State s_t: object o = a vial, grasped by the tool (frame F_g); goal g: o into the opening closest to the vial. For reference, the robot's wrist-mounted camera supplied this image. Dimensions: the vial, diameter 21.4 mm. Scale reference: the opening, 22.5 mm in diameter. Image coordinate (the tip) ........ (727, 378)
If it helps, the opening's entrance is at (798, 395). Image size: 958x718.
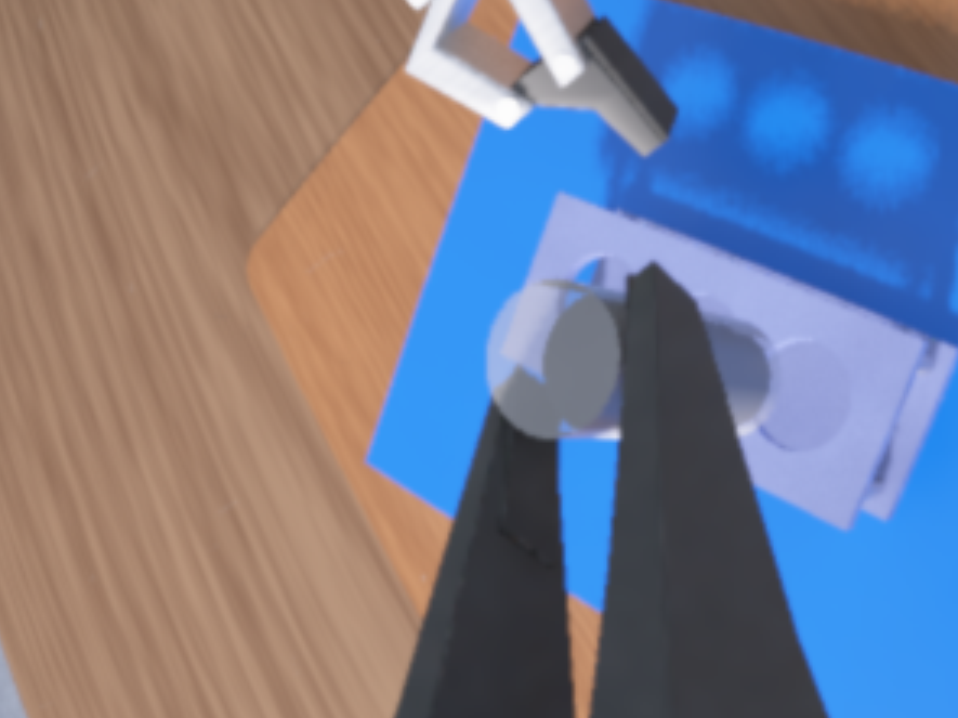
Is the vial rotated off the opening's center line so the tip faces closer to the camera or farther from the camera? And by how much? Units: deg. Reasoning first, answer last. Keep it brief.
Tip at (727, 378)
50 mm back along its center line: (575, 360)
If it were straight, that would be at (567, 364)
The difference has a component of 6.9 px closer to the camera
At about 6.0 px/mm, that's 6.9 / 6.0 = 1.2 mm
Its rear end leans asin(1.2 / 50) = 1° that way, so its tip points farther from the camera
Final answer: 1° farther

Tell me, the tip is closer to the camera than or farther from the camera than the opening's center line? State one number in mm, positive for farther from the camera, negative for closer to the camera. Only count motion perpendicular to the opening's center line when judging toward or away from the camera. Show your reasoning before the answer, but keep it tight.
Tip at (727, 378), opening at (798, 395)
Gap along the axis ≈ 30.1 mm
Pushed straight in, it lands at (793, 383)
Its miss has a component of 6.3 px farther from the camera
Scale that way ≈ 4.62 px/mm
Offset = 6.3 / 4.62 = 1.4 mm
Final answer: 1.4

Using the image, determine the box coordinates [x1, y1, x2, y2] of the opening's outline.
[747, 339, 851, 451]

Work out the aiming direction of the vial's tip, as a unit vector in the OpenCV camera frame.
[0.52, 0.07, 0.85]

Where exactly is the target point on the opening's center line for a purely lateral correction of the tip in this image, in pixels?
(733, 391)
